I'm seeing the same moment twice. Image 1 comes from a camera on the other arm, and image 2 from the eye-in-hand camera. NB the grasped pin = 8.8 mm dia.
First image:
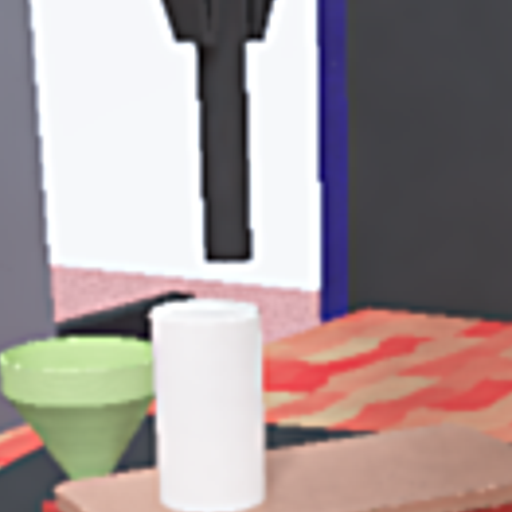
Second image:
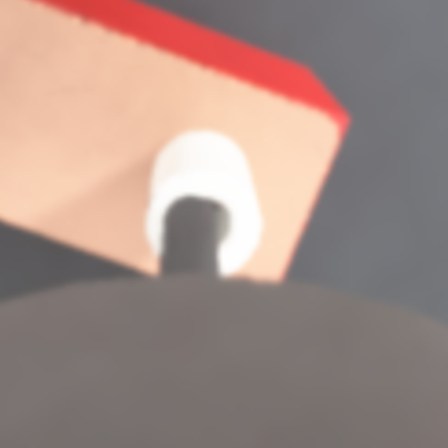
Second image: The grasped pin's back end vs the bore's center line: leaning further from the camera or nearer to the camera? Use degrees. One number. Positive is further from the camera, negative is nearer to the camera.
0.0

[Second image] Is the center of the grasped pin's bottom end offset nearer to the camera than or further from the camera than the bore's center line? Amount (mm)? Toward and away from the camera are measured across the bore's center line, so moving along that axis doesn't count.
3.8 mm nearer

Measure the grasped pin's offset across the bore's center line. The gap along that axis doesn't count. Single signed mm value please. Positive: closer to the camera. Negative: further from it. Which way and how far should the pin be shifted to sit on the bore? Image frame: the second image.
-3.8
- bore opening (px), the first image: [205, 310]
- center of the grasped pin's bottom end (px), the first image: [228, 260]
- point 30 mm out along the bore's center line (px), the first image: [198, 133]
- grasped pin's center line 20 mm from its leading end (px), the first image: [224, 141]
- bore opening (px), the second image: [202, 226]
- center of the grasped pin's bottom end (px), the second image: [189, 219]
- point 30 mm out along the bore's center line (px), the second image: [205, 287]
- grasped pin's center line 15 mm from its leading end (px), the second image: [189, 248]
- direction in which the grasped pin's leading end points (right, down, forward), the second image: [-0.04, -0.18, 0.98]
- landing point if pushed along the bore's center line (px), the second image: [189, 205]
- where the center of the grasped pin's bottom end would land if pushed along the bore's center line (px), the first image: [230, 310]
